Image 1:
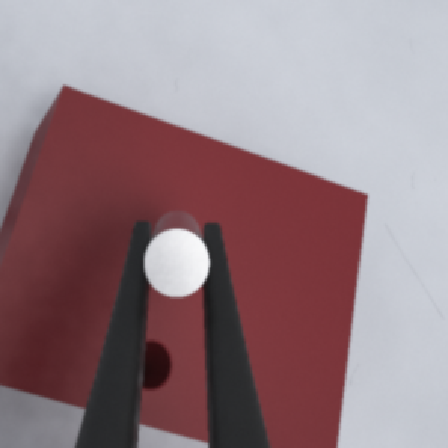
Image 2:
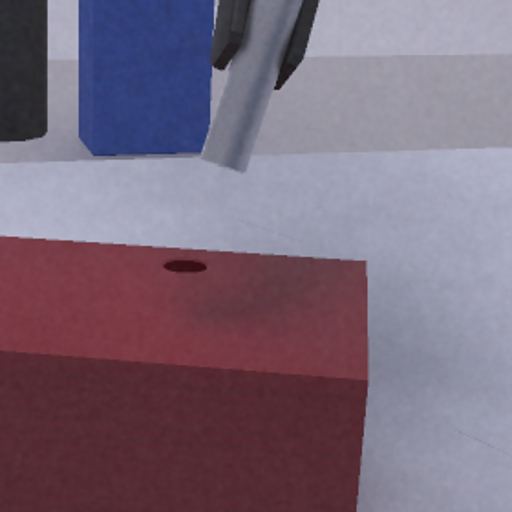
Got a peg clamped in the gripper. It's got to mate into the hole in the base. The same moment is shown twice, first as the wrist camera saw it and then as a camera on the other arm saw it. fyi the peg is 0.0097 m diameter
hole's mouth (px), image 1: (151, 364)
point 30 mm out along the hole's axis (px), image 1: (194, 367)

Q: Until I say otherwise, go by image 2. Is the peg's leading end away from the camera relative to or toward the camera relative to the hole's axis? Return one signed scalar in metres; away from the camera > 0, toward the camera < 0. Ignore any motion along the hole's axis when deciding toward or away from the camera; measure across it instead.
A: -0.0248
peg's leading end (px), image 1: (177, 234)
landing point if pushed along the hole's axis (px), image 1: (139, 249)
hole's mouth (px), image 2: (185, 265)
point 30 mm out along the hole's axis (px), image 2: (189, 133)
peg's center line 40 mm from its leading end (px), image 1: (176, 256)

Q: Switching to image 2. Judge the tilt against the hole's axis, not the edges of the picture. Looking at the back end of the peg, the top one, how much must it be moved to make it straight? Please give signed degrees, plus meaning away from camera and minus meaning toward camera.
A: -15.8°

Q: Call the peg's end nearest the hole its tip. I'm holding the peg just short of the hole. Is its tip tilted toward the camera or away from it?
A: Toward the camera.
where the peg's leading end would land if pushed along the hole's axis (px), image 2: (216, 304)
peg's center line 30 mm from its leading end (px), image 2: (270, 19)
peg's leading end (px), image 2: (222, 166)

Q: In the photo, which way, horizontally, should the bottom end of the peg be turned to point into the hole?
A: Right

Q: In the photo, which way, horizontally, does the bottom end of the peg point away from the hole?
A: Left

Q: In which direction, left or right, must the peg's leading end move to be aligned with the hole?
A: left

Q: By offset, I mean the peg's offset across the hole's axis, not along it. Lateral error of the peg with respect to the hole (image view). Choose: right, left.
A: Right
